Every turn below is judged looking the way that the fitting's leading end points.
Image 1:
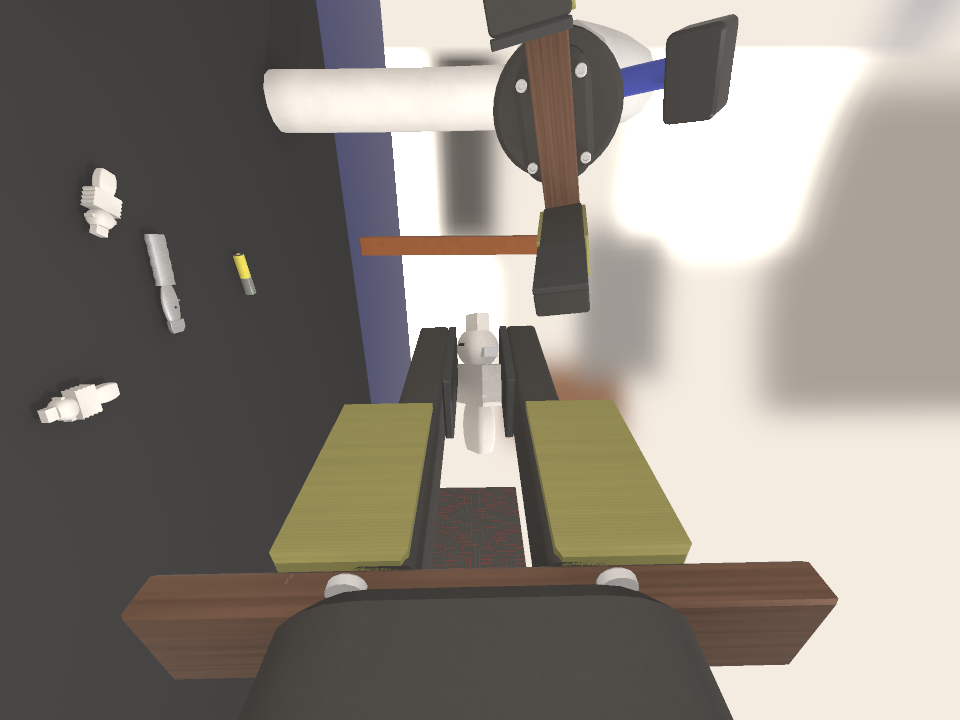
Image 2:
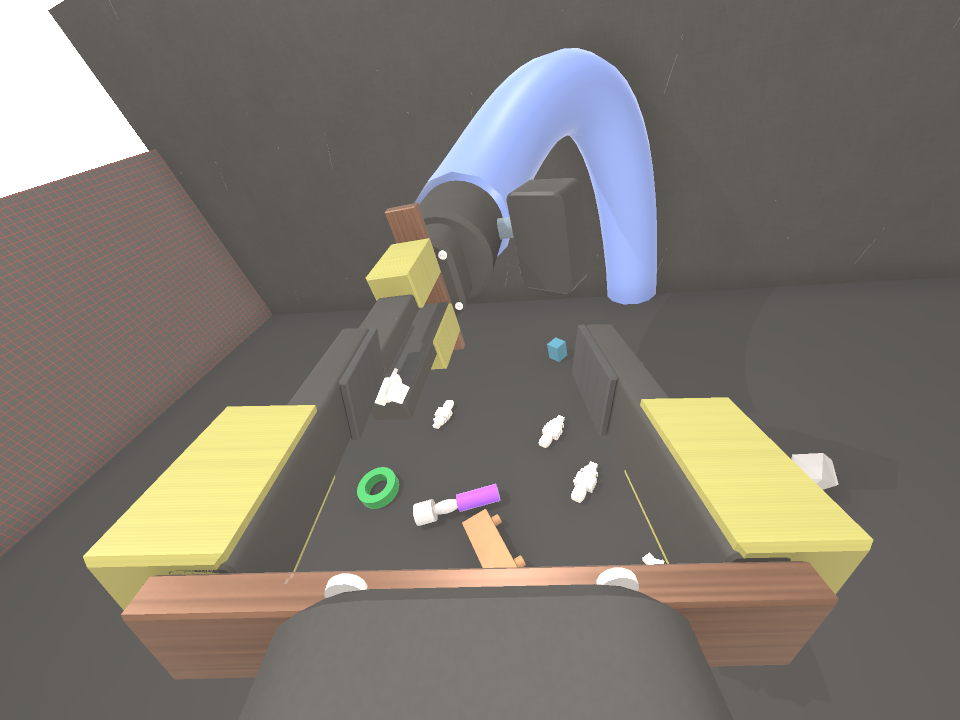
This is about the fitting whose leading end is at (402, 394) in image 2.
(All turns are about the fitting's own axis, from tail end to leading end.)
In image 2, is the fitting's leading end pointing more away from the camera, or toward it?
Toward

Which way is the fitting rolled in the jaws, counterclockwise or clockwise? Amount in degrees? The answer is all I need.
Clockwise, 31°
